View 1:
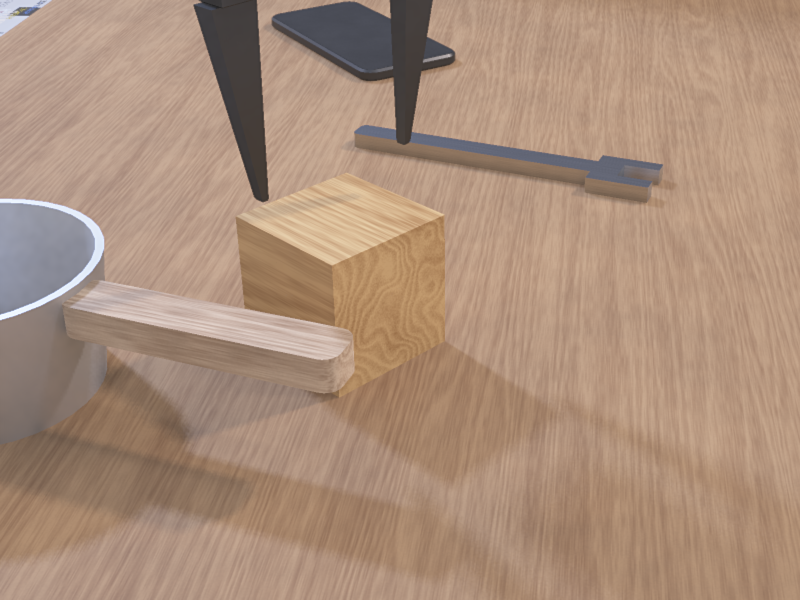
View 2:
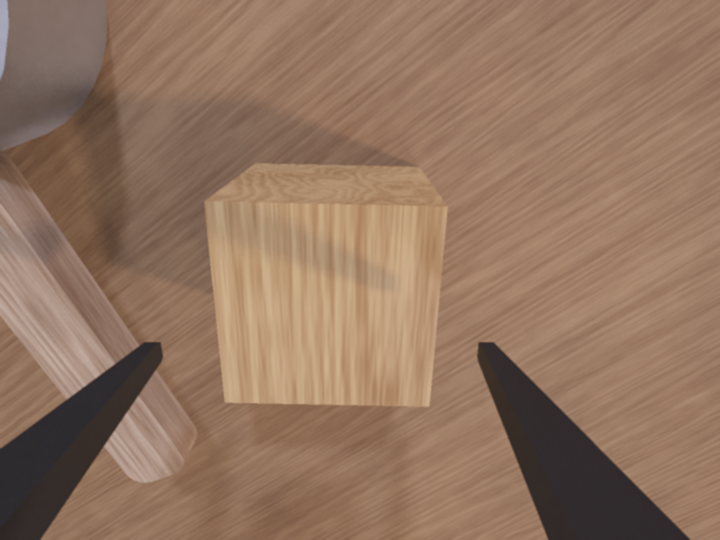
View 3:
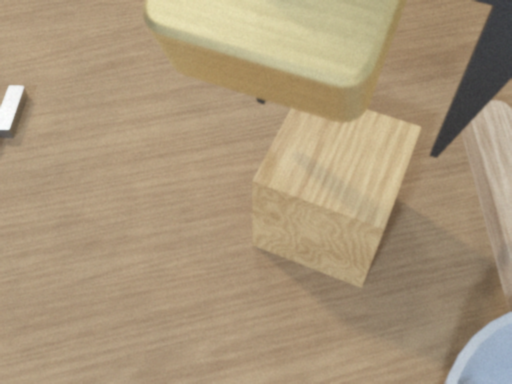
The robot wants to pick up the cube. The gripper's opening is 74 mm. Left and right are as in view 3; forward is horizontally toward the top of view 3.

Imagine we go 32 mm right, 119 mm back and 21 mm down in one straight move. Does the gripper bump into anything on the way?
No
